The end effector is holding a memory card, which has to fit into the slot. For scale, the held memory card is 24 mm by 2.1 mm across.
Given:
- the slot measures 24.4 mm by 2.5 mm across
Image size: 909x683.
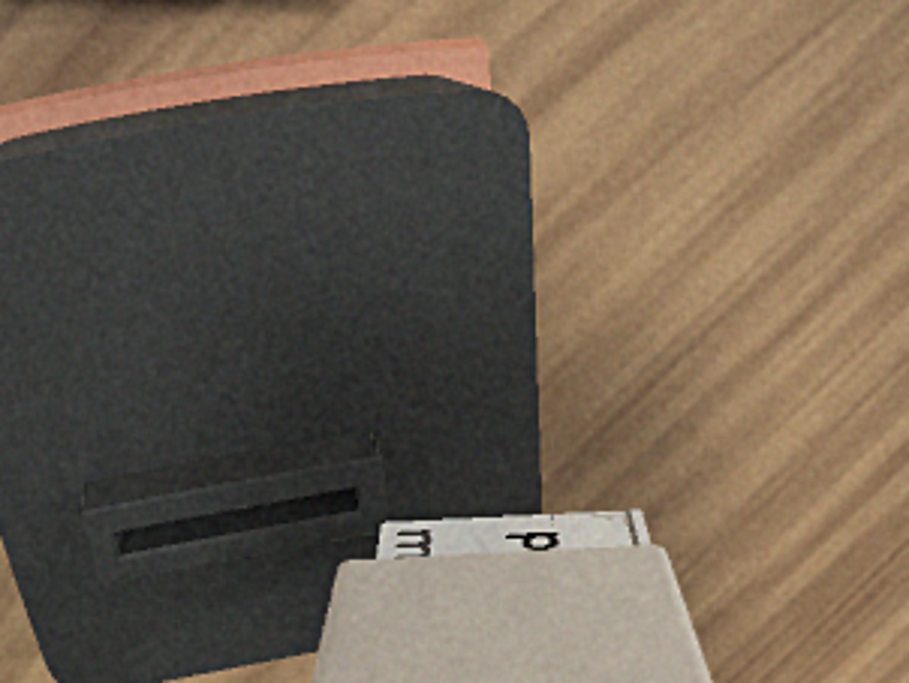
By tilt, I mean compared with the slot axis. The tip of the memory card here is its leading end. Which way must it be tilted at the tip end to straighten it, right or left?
left

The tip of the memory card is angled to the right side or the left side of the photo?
It is angled to the right side.

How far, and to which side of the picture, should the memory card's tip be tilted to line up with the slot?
14° to the left

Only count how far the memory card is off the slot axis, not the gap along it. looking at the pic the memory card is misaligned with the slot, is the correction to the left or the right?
to the left

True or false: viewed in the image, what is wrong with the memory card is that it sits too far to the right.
True

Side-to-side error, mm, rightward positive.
25 mm
